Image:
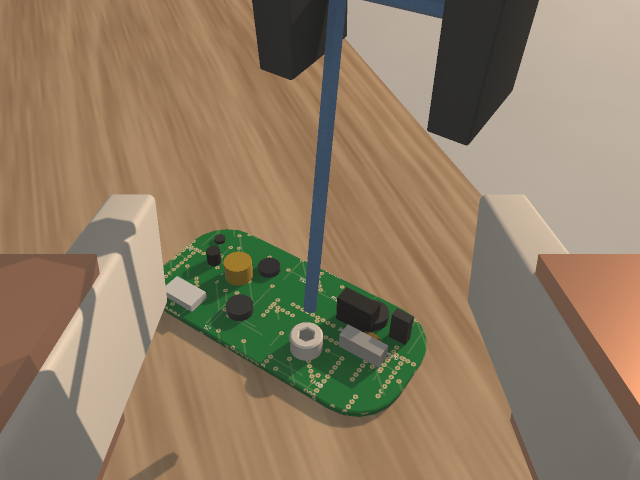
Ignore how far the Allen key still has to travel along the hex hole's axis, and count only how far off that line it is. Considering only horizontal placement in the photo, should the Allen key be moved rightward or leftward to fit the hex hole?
It should be moved leftward.
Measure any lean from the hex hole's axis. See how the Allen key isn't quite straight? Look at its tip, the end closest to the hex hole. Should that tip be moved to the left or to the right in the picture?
Right
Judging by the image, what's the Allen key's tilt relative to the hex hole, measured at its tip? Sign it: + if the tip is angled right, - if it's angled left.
-4°
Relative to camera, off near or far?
Near
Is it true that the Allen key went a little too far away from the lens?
No
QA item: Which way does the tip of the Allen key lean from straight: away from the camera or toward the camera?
The tip leans 9° toward the camera.
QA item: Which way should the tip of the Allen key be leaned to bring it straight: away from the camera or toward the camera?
The tip should be leaned 9° away from the camera.
